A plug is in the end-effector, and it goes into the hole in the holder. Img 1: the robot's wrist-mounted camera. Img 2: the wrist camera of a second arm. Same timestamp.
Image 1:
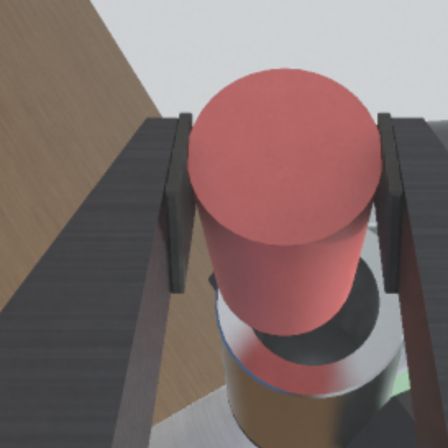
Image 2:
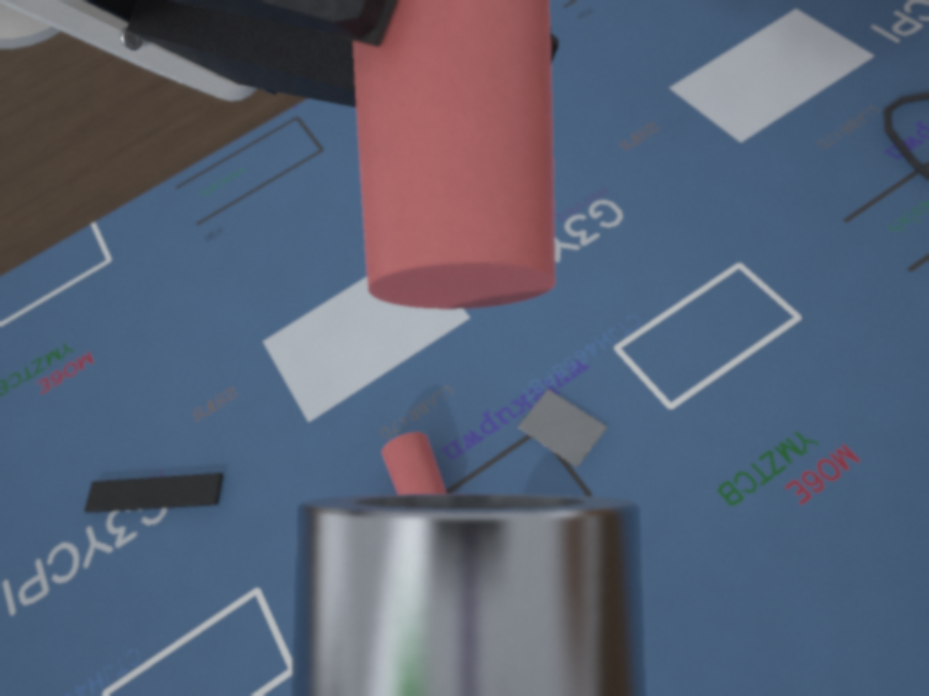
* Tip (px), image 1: [284, 266]
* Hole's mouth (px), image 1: [312, 298]
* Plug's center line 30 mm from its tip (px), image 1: [284, 177]
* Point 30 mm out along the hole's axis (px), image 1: [316, 216]
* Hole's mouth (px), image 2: [468, 501]
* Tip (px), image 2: [461, 288]
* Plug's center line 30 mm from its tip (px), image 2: [451, 35]
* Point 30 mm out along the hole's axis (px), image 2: [468, 199]
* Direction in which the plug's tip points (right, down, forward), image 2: [0.04, 0.98, -0.18]
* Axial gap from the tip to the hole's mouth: 22 mm
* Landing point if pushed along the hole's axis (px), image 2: [461, 497]
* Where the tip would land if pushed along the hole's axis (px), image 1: [285, 322]

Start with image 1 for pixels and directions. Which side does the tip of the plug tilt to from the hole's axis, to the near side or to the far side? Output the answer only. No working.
Far side

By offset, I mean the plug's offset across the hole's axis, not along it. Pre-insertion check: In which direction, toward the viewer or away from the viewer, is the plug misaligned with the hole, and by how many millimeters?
Toward the viewer, 4 mm

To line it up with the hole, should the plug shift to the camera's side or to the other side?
the other side

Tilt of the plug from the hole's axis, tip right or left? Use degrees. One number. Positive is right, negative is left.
0

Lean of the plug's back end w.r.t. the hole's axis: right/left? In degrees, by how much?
0°
